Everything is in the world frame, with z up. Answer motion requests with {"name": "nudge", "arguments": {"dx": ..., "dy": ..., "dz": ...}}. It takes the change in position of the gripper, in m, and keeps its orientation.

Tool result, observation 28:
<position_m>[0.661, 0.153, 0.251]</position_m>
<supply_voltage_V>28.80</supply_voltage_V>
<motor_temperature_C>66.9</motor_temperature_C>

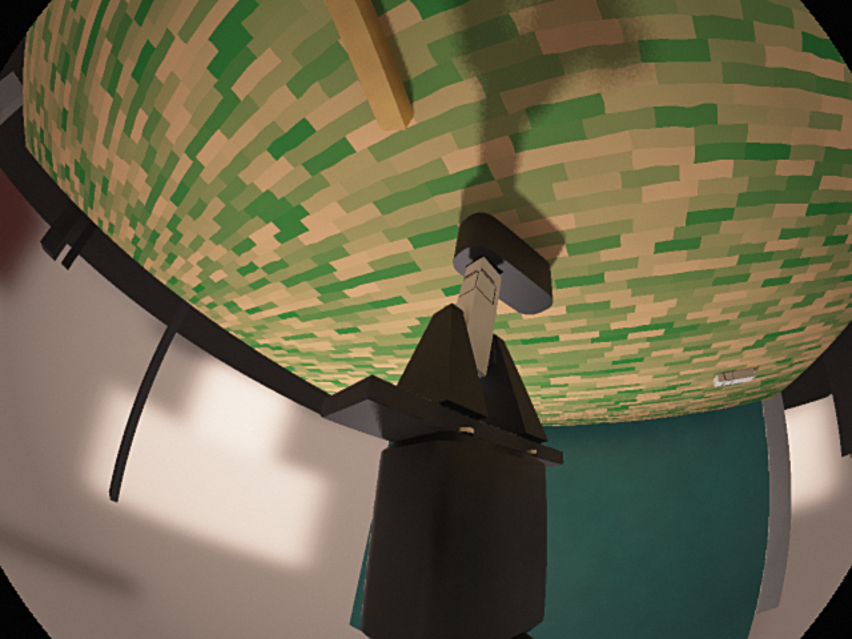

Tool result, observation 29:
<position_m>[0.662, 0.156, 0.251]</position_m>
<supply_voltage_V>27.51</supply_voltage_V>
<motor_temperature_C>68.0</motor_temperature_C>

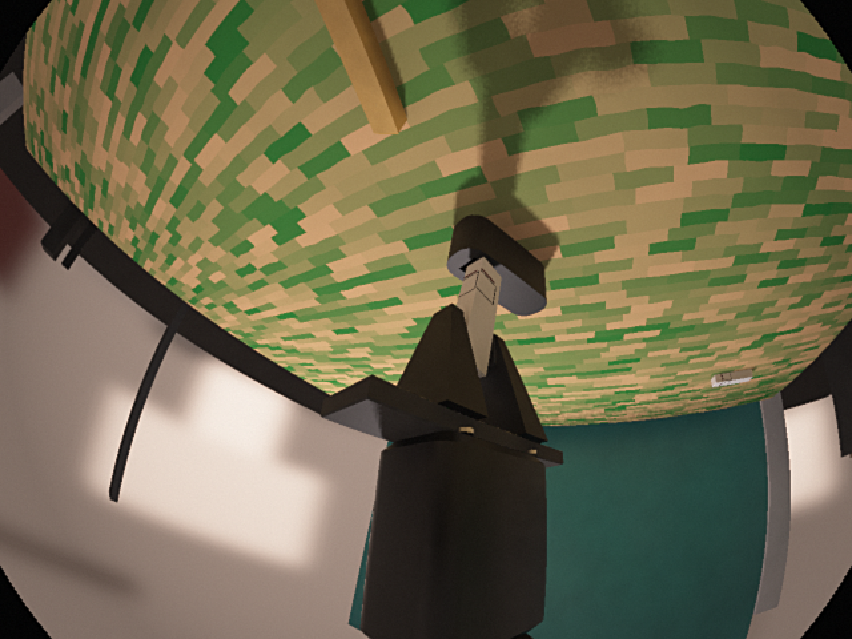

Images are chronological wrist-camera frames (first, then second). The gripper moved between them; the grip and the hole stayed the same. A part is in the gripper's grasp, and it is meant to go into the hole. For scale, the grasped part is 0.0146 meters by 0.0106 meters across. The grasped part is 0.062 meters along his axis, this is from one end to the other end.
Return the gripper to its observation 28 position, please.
{"name": "nudge", "arguments": {"dx": -0.001, "dy": -0.003, "dz": 0.000}}

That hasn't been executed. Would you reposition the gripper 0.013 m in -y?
{"name": "nudge", "arguments": {"dx": 0.000, "dy": -0.013, "dz": 0.000}}
